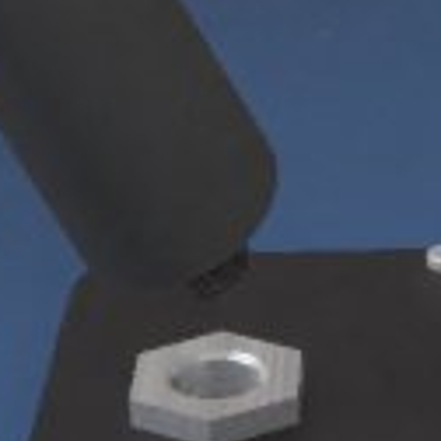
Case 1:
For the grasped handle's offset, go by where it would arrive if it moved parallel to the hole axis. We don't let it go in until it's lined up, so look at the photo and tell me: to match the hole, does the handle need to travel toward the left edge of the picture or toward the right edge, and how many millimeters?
Toward the left edge, 1.0 mm
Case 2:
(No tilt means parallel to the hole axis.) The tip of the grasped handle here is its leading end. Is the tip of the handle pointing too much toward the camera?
No
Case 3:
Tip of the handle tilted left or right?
Right
